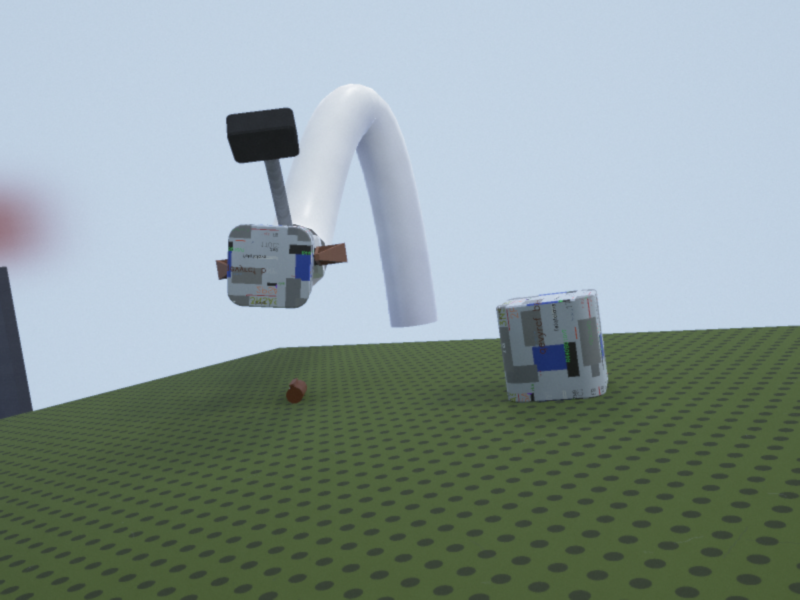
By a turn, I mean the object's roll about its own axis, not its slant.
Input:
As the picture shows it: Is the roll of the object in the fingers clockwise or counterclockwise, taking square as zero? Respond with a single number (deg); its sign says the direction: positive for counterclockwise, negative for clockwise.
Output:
-11

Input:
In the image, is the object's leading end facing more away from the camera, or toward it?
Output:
toward
